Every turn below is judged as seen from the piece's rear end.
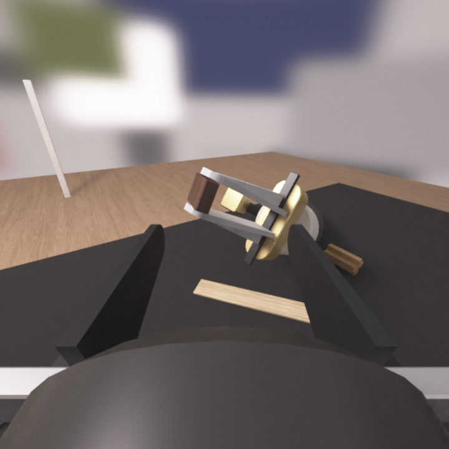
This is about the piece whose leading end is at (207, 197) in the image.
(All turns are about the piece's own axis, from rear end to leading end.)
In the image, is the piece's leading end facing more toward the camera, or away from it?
toward
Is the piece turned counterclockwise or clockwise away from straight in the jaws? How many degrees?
clockwise, 6°
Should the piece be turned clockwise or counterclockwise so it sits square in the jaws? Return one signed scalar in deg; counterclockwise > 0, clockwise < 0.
6
